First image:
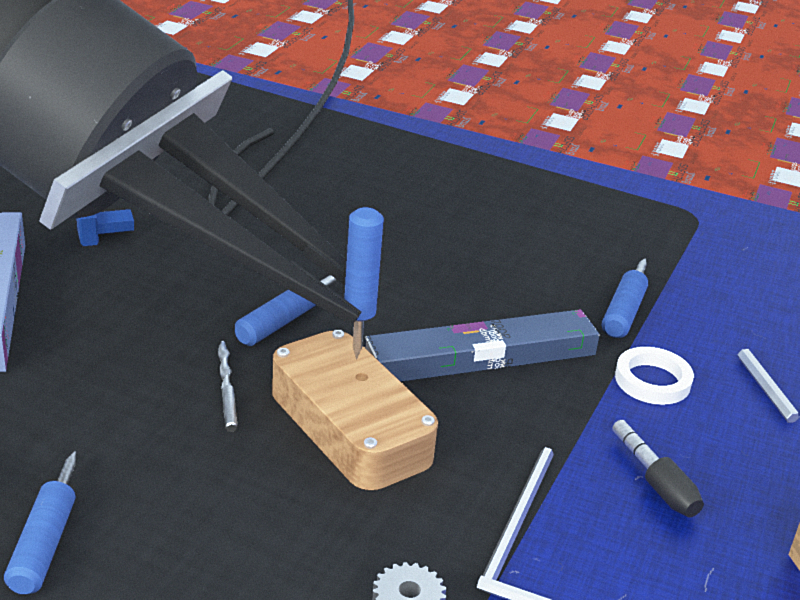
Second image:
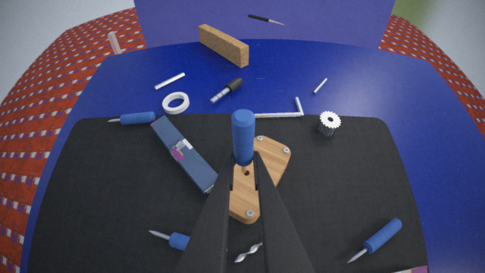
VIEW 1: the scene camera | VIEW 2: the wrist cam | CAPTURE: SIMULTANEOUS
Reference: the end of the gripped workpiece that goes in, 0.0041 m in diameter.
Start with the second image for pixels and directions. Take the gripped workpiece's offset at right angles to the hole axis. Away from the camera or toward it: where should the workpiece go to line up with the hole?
Away from it

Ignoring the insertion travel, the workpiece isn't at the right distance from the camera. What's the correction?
Move it farther from the camera.
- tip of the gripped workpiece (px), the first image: (356, 358)
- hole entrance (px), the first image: (361, 377)
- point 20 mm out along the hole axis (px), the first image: (364, 337)
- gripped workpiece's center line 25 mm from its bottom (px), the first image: (360, 308)
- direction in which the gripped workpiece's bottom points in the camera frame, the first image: [-0.08, 0.83, 0.56]
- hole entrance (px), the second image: (246, 172)
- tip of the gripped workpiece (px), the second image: (243, 173)
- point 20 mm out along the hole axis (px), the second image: (246, 160)
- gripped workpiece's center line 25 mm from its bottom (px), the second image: (243, 157)
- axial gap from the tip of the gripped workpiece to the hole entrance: 6.4 mm
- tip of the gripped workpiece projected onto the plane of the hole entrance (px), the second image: (243, 177)
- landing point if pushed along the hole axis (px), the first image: (355, 371)
